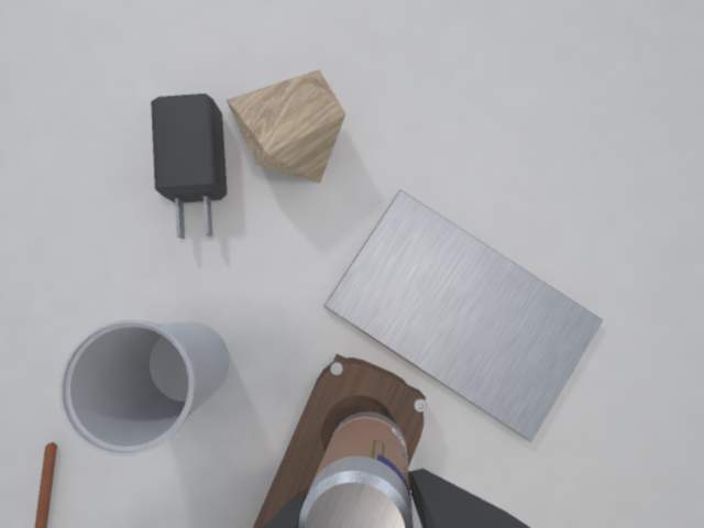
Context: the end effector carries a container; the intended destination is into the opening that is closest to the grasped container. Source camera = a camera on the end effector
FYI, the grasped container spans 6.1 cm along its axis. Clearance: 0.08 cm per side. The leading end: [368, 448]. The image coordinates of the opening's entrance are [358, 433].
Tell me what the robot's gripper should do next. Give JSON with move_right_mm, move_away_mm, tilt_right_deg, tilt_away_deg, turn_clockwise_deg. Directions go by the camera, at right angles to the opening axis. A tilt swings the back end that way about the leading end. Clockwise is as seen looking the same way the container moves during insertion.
{"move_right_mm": -2.9, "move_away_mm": -3.4, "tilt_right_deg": 7, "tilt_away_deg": 0, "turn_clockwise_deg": 0}
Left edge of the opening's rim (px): [321, 439]
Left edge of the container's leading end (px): [336, 452]
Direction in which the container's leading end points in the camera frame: [0.09, 0.07, 0.99]
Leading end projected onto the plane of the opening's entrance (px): [367, 440]
